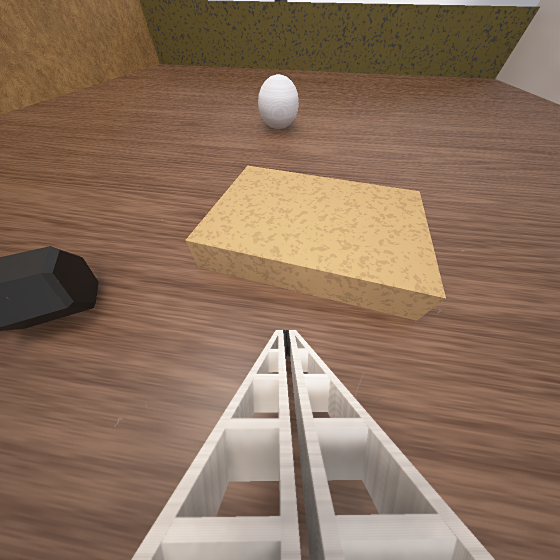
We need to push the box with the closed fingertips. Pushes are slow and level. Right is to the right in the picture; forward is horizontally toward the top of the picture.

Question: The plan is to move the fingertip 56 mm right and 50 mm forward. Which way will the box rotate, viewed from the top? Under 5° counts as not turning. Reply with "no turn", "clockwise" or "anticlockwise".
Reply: anticlockwise
